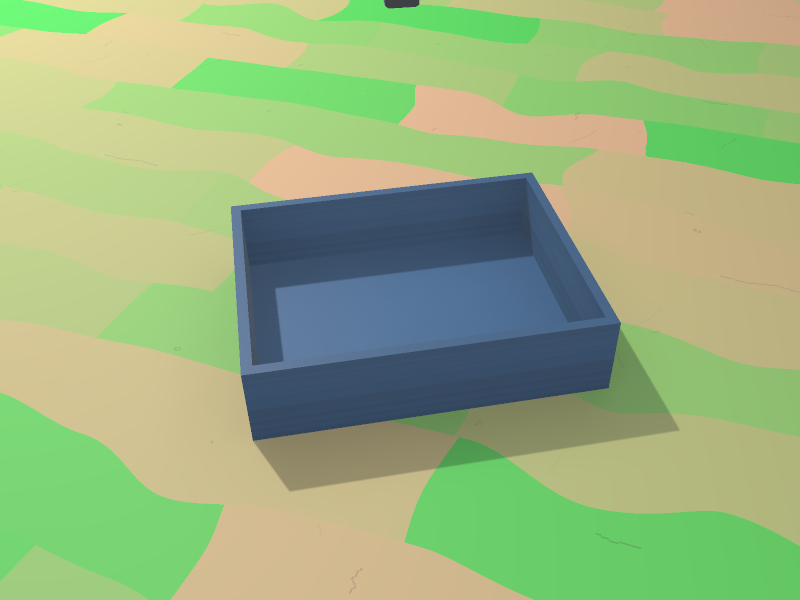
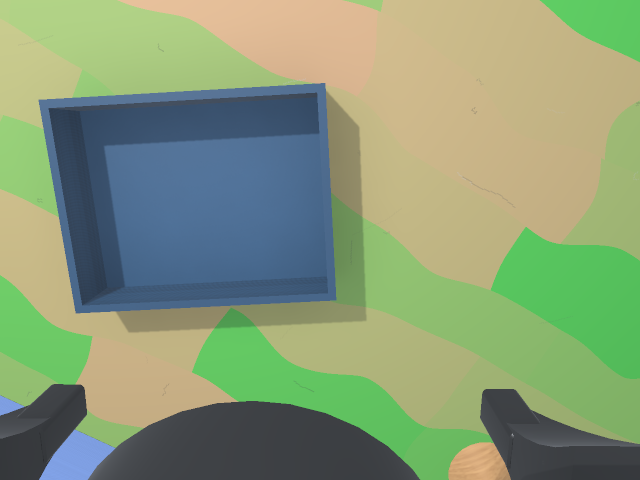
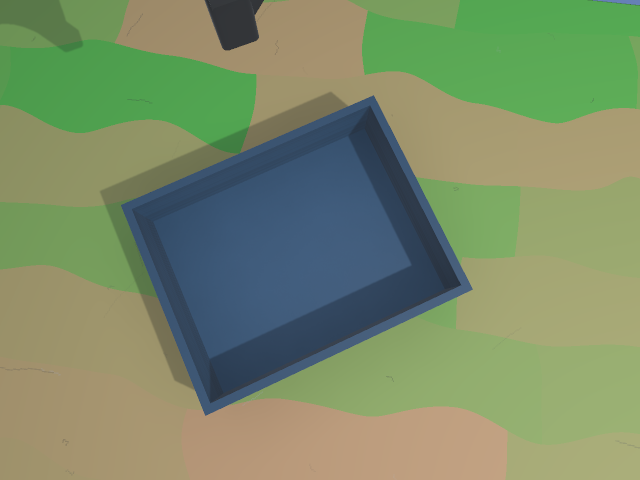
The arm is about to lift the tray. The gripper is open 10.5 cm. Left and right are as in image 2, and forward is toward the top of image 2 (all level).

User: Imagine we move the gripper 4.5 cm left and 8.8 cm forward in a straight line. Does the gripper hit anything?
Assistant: No
